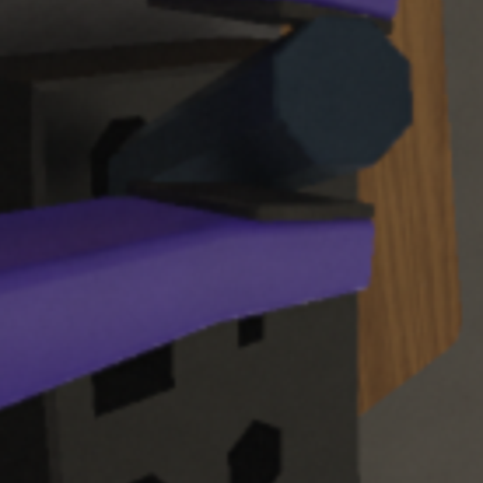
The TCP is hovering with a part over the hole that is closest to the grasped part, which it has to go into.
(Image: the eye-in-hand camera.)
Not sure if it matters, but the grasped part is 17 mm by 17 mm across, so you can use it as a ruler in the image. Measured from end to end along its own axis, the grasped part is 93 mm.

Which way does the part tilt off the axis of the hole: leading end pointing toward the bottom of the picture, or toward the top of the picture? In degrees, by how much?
down, 9°

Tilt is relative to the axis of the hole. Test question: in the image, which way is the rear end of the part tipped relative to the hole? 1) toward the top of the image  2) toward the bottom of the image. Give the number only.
1

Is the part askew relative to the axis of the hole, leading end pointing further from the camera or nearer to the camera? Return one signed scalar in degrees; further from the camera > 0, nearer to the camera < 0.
34

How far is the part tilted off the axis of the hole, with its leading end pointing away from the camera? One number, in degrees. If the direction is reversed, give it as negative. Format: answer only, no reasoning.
34
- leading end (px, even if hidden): (153, 181)
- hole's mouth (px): (127, 166)
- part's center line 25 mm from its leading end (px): (189, 163)
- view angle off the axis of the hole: 45°
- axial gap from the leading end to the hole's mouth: 7 mm
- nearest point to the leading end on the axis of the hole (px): (154, 172)
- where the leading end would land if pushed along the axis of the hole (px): (126, 175)
